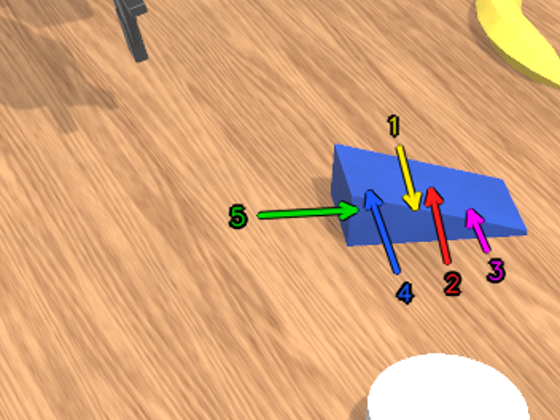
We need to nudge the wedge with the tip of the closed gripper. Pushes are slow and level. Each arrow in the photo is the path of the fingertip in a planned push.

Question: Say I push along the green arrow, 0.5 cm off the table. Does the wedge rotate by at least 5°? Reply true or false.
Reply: false
